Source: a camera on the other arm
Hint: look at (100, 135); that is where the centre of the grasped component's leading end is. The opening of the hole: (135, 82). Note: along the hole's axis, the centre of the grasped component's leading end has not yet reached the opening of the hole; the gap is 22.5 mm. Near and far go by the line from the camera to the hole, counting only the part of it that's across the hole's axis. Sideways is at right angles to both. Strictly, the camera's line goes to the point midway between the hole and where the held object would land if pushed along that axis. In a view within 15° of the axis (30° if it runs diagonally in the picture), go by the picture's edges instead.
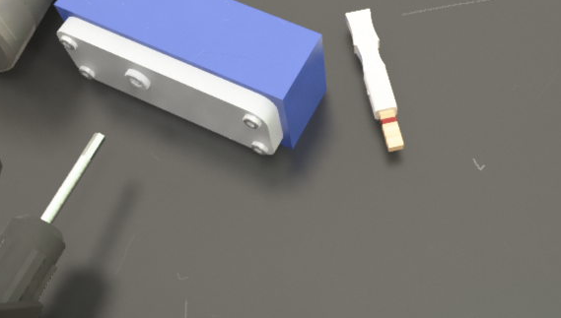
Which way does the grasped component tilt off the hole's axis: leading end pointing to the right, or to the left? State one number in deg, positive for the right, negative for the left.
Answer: -2
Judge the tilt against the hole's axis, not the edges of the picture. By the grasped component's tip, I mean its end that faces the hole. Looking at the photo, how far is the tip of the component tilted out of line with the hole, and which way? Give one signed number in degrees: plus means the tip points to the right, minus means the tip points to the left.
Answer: -2°
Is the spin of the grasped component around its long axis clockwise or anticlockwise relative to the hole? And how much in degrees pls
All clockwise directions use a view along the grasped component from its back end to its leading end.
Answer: Unclear from this view: probably between 6° clockwise and 33° anticlockwise. A closer look or another angle would help.
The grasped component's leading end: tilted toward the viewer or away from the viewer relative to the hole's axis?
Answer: Away
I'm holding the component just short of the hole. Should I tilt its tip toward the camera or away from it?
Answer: Toward the camera.
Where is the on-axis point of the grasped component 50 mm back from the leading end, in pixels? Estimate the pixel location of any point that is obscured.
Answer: (19, 262)
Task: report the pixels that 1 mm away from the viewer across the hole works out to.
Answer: 0.9
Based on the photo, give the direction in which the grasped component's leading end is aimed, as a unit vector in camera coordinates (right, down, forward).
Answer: [0.35, -0.79, 0.51]
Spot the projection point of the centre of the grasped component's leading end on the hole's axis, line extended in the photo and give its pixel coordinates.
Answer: (99, 133)
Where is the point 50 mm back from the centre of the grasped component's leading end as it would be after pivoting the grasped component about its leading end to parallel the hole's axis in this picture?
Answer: (11, 262)
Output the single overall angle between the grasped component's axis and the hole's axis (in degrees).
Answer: 9°
